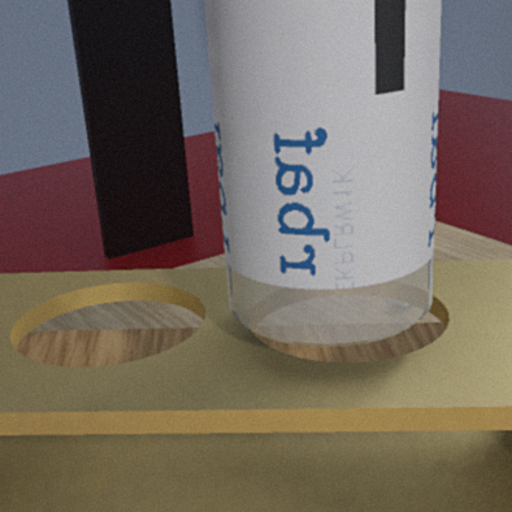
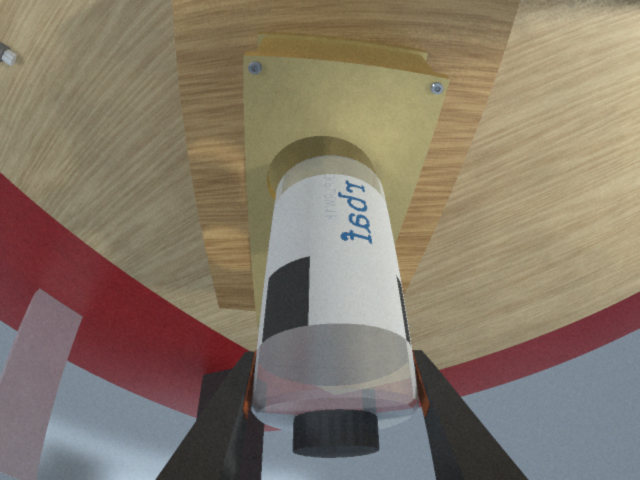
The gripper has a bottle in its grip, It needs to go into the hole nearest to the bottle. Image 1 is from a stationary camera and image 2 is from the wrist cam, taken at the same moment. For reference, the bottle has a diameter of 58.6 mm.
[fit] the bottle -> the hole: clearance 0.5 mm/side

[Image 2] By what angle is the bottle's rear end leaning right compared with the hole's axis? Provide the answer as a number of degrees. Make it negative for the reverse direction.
0.0
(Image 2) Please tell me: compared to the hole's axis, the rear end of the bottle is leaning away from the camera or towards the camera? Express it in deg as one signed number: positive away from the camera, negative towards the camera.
0.0
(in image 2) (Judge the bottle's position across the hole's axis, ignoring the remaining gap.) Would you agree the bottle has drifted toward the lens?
No
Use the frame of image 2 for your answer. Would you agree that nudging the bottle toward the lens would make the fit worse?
No
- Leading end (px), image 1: [329, 303]
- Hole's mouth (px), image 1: [347, 315]
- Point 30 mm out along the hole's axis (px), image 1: [346, 220]
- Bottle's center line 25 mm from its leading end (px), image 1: [327, 222]
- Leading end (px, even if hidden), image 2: [329, 198]
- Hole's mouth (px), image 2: [321, 182]
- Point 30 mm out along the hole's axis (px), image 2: [321, 220]
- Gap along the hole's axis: 6.2 mm
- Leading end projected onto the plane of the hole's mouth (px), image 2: [329, 191]
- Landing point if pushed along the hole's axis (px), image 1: [330, 322]
